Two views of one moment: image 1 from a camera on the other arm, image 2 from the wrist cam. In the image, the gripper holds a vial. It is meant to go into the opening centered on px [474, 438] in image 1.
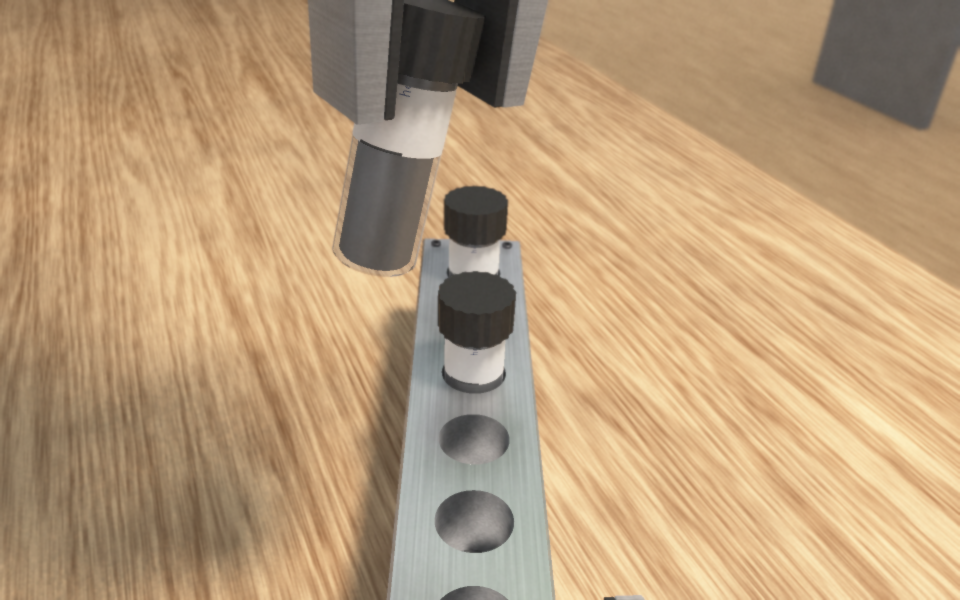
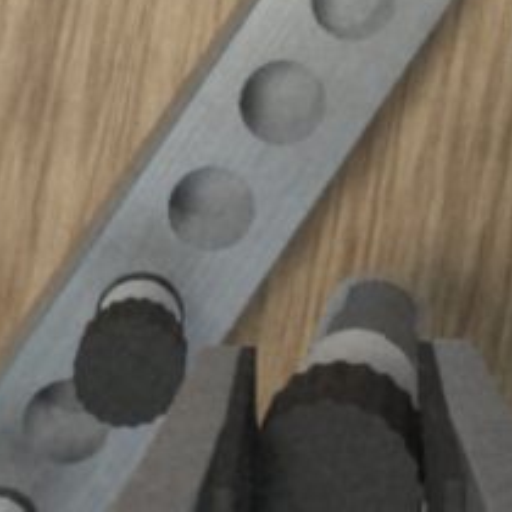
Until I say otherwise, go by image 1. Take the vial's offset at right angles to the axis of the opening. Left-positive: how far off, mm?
25 mm
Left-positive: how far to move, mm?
-25 mm
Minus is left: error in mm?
-25 mm
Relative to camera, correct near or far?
Far
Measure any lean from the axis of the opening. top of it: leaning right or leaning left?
right
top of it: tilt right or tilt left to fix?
left
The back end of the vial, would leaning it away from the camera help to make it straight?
No
